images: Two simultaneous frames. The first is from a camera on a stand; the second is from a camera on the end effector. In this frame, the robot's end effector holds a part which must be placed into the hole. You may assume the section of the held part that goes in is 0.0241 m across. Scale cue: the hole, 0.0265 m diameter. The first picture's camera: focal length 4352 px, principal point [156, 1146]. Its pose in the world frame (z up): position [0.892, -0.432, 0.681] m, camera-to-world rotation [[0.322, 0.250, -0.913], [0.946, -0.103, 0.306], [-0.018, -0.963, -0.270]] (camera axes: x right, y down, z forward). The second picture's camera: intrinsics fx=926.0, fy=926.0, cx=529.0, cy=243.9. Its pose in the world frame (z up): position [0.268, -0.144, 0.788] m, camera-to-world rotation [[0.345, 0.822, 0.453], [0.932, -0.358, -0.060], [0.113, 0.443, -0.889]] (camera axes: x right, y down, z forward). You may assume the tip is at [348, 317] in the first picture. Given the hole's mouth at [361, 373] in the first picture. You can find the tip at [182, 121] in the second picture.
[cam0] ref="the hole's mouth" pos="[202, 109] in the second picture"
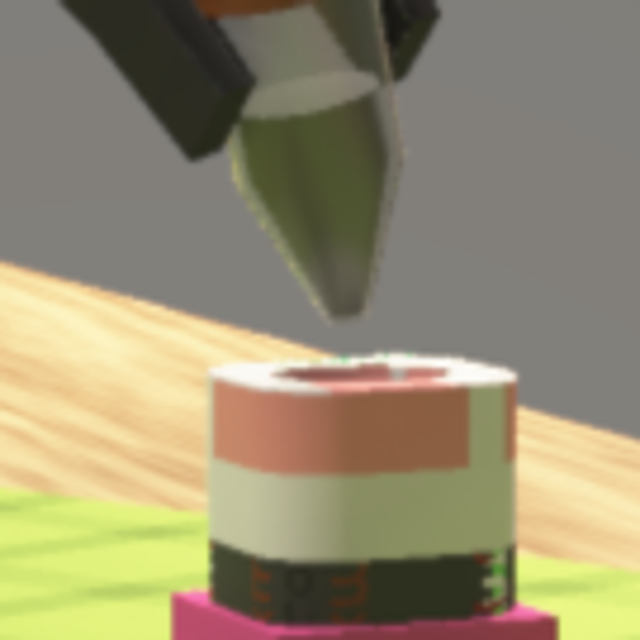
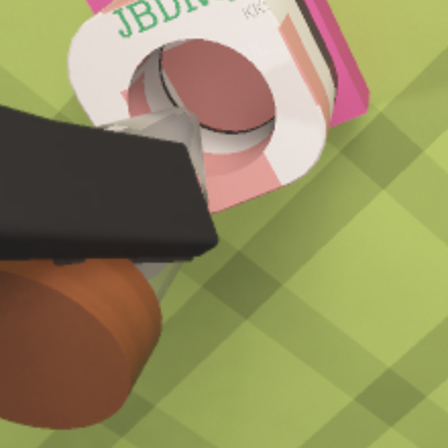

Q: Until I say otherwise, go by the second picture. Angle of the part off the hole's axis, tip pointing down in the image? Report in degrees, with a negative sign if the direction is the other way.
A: -11.5
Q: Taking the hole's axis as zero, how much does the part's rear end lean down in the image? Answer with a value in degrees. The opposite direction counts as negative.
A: 11.5
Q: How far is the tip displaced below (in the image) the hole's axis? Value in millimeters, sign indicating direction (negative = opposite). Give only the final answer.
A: -0.5
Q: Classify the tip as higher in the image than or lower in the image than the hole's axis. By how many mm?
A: 0.5 mm higher
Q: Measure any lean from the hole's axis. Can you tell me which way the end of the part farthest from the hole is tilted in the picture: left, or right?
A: Left
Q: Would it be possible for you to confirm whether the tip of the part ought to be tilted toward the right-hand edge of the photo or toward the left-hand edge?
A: It ought to be tilted toward the left-hand edge.
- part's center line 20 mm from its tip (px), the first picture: [322, 180]
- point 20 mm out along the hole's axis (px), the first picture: [361, 230]
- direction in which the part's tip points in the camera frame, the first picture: [0.20, 0.87, 0.45]
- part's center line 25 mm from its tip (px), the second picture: [124, 203]
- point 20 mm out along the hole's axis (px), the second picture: [178, 147]
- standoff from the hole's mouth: 7.8 mm
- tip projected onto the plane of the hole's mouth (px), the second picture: [192, 107]
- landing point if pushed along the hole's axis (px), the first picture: [348, 373]
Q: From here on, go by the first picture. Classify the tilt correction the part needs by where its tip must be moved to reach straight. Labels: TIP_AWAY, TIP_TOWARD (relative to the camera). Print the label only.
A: TIP_TOWARD
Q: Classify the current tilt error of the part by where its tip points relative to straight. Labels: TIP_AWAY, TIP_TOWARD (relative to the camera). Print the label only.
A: TIP_AWAY
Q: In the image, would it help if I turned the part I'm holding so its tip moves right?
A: No
